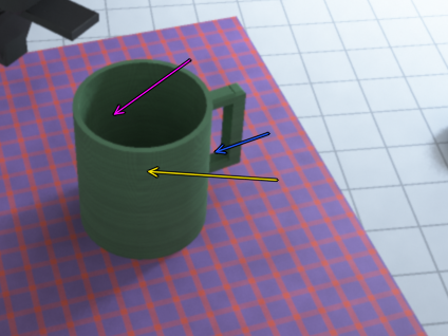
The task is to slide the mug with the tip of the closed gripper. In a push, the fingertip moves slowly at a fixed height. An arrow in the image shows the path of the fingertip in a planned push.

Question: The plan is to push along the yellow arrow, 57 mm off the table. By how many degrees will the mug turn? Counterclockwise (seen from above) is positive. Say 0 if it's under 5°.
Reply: -34
